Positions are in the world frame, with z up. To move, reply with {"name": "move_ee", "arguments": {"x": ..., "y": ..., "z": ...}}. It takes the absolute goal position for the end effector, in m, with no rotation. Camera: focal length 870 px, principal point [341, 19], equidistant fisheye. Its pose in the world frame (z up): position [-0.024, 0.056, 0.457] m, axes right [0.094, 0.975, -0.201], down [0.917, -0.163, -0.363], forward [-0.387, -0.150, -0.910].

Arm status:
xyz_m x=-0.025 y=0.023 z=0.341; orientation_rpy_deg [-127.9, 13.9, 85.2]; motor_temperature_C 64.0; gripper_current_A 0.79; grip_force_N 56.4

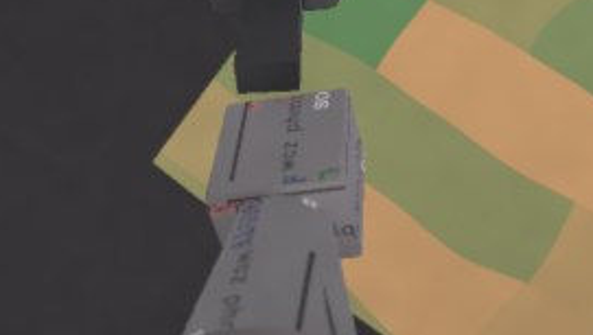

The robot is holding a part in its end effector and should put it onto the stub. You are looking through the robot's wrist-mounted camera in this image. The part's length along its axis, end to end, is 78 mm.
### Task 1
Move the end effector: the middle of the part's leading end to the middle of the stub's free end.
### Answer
{"name": "move_ee", "arguments": {"x": -0.038, "y": 0.017, "z": 0.337}}
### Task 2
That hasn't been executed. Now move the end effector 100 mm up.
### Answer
{"name": "move_ee", "arguments": {"x": -0.025, "y": 0.023, "z": 0.441}}
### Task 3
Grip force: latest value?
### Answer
56.4 N
